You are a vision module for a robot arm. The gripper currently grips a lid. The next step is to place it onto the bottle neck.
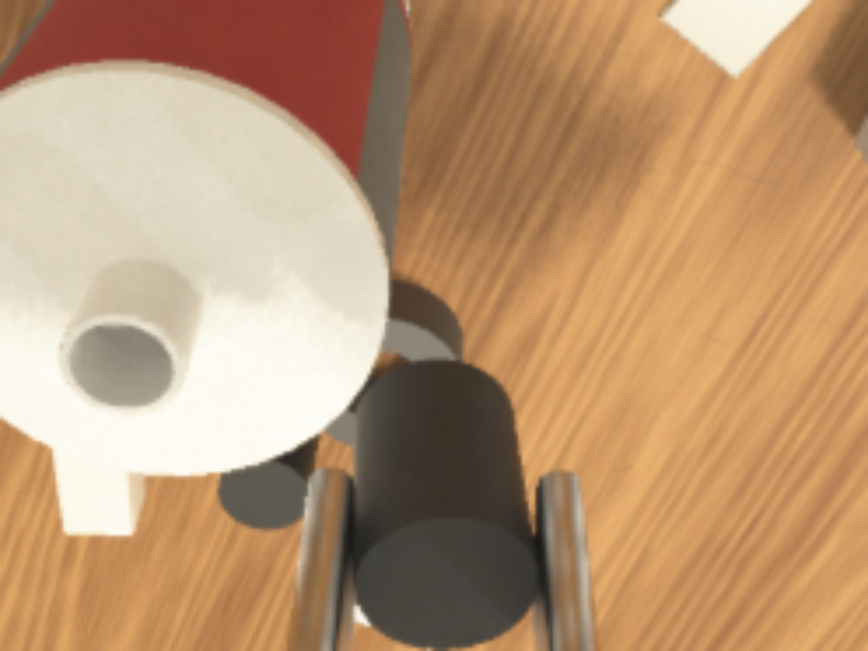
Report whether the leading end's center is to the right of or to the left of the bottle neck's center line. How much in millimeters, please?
Right, 37 mm
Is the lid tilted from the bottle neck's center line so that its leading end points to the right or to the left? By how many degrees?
Left, 4°
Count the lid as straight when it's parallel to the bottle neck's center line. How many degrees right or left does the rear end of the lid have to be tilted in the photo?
4° left.
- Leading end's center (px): (434, 421)
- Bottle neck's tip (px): (121, 366)
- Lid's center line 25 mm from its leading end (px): (446, 580)
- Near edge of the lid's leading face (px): (452, 358)
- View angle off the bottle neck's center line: 38°
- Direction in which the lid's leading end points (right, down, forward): [-0.06, -0.54, 0.84]
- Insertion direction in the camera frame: [0.01, -0.53, 0.85]
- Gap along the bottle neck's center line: 7 mm
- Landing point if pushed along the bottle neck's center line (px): (436, 385)
